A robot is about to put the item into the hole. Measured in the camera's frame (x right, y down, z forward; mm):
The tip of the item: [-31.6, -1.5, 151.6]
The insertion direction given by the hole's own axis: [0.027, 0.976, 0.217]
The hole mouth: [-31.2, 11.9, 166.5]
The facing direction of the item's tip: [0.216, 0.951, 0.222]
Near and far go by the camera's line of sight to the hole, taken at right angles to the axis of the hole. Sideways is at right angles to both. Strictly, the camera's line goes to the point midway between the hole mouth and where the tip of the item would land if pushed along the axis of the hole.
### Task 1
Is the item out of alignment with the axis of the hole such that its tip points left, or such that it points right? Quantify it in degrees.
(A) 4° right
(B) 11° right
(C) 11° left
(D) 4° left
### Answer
B

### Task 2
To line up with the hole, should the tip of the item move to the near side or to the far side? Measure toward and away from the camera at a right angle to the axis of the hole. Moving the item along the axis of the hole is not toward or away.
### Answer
far side

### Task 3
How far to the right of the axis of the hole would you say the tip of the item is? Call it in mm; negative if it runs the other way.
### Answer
-2
